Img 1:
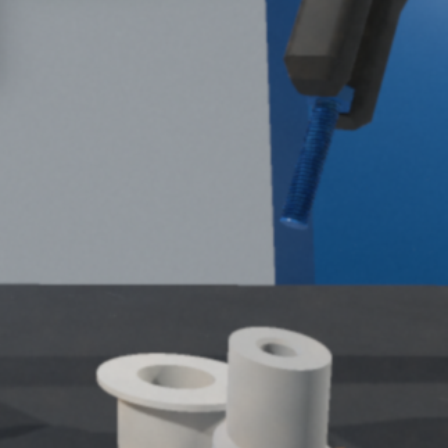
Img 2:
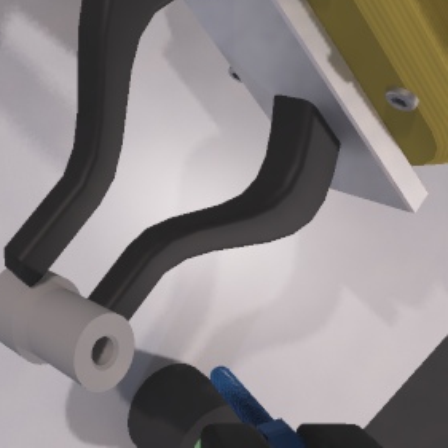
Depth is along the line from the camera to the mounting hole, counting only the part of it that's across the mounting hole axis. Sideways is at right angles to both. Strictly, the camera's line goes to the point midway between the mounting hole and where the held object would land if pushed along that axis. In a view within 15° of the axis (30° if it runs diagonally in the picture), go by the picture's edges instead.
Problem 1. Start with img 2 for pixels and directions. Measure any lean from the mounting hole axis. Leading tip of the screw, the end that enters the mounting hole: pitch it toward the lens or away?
Toward the lens

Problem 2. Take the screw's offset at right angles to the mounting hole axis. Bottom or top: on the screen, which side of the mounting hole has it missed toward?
top

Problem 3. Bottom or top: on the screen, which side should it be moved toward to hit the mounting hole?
bottom

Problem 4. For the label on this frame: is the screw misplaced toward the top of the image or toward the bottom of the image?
Top

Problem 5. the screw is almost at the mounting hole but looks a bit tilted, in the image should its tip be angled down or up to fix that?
its tip should be angled down.

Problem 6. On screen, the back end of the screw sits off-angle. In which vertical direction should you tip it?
Up

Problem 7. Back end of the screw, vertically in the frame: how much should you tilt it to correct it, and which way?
13.7°, up

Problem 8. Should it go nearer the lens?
Yes
